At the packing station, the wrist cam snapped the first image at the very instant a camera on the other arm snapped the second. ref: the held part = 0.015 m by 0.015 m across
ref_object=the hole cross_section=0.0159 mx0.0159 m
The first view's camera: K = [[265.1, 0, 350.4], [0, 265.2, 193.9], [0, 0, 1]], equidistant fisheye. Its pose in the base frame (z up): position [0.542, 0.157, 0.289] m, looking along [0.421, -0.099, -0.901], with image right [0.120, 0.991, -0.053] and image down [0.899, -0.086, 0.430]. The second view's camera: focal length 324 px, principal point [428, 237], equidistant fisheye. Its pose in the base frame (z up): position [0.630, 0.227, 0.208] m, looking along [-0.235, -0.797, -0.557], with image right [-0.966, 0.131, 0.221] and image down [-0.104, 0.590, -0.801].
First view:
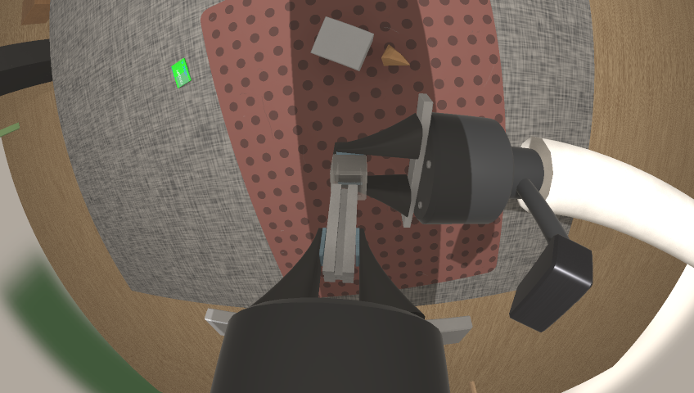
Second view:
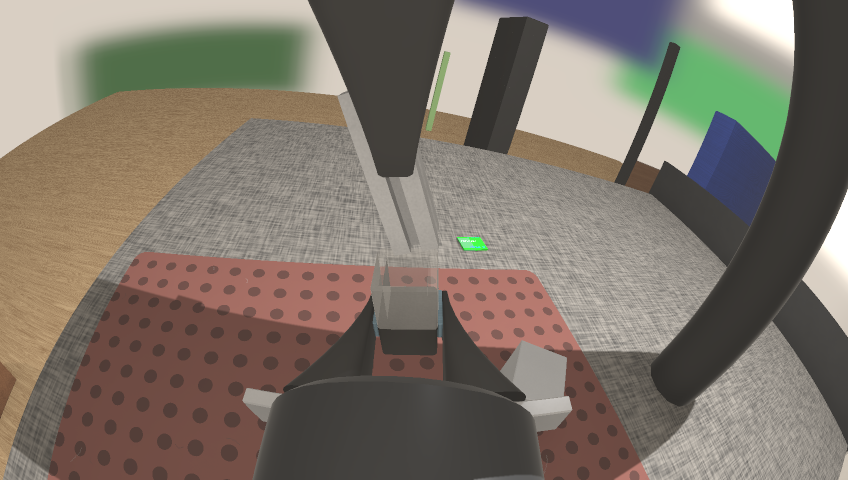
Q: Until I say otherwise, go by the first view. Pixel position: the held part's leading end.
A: [344, 192]

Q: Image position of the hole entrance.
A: [348, 186]

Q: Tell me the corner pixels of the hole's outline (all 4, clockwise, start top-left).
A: [336, 175], [361, 176], [360, 195], [336, 195]

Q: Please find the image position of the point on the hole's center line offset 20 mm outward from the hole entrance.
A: [347, 206]

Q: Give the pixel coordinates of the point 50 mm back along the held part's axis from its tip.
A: [339, 270]

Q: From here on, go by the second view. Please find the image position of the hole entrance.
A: [406, 268]

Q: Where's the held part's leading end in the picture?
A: [417, 238]

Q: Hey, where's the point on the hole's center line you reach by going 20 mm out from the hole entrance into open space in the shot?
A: [403, 223]

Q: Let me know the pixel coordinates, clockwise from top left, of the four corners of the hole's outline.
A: [386, 254], [427, 254], [427, 284], [382, 283]

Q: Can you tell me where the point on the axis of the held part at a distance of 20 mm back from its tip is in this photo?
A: [401, 188]

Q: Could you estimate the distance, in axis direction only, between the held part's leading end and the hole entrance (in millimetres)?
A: 12.3 mm

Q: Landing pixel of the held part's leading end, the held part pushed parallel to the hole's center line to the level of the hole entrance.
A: [418, 265]

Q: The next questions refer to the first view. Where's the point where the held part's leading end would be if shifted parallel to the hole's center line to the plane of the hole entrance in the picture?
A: [345, 180]

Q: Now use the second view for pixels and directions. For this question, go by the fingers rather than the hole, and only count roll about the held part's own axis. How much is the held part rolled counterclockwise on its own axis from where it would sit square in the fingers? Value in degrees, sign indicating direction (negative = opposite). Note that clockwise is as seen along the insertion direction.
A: -2.2

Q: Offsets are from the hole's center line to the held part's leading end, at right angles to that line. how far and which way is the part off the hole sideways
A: 4.6 mm right

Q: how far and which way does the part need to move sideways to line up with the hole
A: 4.6 mm left

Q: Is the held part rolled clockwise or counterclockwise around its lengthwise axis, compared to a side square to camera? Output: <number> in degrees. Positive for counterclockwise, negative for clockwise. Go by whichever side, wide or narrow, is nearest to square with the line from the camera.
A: -13.1

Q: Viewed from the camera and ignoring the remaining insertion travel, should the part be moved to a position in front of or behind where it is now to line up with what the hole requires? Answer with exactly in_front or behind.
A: in_front

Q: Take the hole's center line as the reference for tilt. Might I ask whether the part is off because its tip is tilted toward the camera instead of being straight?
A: Yes

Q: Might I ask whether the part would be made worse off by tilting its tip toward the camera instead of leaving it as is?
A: Yes

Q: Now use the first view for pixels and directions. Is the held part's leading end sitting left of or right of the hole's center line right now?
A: left

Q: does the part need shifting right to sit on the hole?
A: yes
